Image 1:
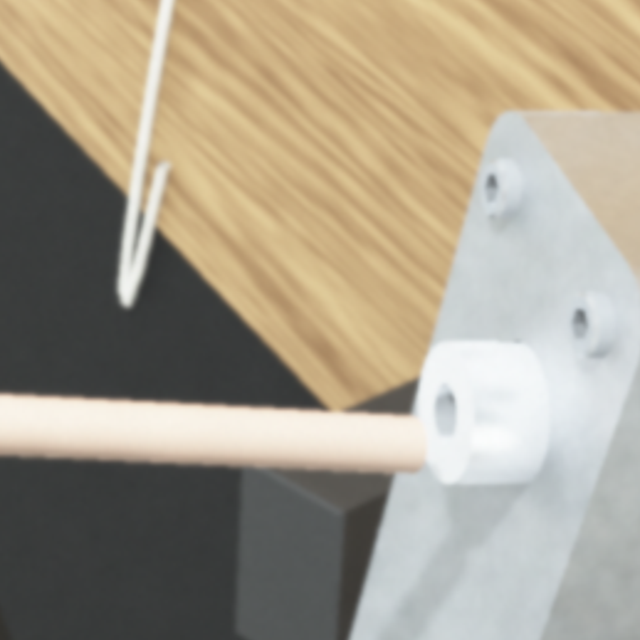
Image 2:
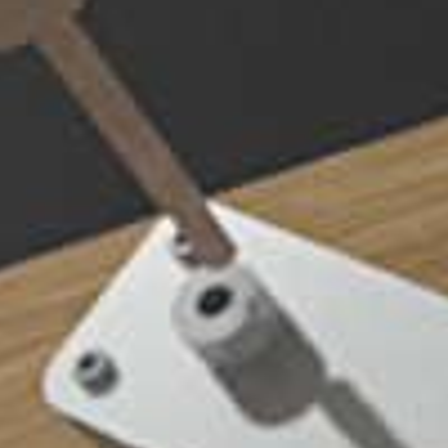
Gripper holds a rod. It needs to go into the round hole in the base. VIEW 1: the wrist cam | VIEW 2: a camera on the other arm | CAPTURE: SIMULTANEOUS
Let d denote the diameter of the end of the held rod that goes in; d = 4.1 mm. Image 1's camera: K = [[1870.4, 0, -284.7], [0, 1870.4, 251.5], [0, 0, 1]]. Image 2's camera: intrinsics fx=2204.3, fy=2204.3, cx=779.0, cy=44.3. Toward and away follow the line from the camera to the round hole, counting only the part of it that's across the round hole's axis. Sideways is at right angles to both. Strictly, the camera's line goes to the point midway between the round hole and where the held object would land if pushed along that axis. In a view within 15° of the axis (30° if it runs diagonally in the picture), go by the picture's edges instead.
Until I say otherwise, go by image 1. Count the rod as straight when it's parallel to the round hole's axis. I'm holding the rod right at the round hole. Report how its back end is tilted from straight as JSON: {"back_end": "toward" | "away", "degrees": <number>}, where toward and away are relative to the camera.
{"back_end": "toward", "degrees": 8}

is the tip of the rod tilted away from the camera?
yes

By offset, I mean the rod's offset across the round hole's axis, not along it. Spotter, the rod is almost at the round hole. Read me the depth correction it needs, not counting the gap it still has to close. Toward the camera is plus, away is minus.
-2.7 mm

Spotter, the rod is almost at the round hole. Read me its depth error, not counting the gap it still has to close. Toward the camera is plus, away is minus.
+2.7 mm

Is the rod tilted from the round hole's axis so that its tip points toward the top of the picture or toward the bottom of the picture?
down
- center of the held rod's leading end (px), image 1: [413, 445]
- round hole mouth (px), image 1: [445, 412]
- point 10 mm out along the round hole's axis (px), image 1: [308, 411]
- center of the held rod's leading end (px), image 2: [221, 256]
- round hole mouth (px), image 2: [214, 300]
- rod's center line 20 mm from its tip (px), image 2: [128, 129]
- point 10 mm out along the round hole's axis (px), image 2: [172, 249]
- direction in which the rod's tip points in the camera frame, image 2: [0.30, 0.70, 0.65]
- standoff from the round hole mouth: 3.4 mm
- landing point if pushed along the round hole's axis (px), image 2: [235, 273]
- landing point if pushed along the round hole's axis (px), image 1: [461, 445]

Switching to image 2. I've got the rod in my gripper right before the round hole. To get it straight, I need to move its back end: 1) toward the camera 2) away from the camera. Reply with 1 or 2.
1

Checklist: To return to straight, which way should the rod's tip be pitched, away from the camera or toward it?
The tip should be pitched 8° away from the camera.
